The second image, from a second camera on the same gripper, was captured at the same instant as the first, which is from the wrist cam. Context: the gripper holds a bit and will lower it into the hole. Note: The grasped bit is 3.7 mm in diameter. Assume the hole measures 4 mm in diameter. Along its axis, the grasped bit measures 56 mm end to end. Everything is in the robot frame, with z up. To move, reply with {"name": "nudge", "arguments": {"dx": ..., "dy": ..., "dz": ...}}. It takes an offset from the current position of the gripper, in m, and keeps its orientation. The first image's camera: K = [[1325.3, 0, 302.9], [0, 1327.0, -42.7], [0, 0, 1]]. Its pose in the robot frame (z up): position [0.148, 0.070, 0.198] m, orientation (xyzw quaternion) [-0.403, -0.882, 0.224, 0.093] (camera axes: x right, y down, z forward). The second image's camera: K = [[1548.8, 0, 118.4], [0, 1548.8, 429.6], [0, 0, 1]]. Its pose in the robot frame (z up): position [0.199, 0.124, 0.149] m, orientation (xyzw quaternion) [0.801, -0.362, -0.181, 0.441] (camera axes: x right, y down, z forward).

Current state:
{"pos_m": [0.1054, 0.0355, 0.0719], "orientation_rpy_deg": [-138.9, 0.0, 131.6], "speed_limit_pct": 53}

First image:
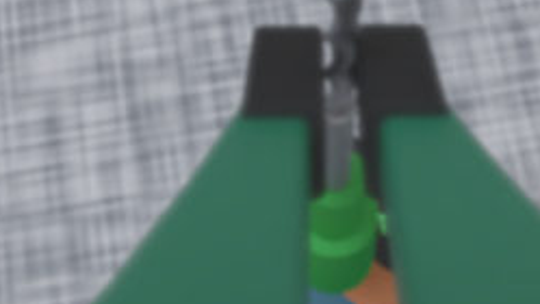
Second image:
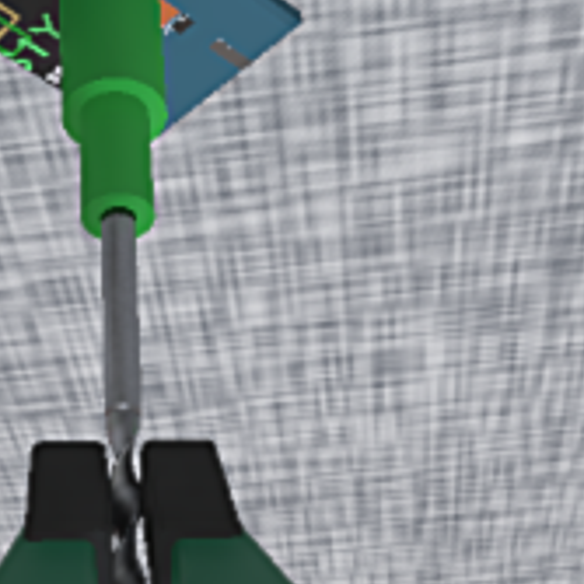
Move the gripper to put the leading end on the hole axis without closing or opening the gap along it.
{"name": "nudge", "arguments": {"dx": -0.0004, "dy": -0.0004, "dz": 0.0000}}
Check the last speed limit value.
53%
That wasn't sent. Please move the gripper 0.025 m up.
{"name": "nudge", "arguments": {"dx": 0.0000, "dy": 0.0000, "dz": 0.0250}}
